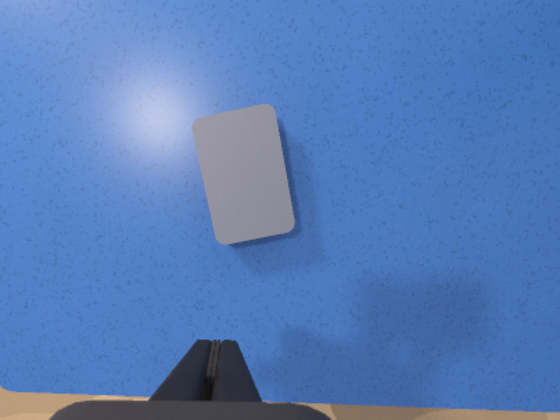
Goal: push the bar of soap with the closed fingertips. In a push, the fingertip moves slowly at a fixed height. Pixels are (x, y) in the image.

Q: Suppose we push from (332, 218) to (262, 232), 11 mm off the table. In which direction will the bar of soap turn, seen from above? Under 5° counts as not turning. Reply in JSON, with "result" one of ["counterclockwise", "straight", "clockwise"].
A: {"result": "clockwise"}
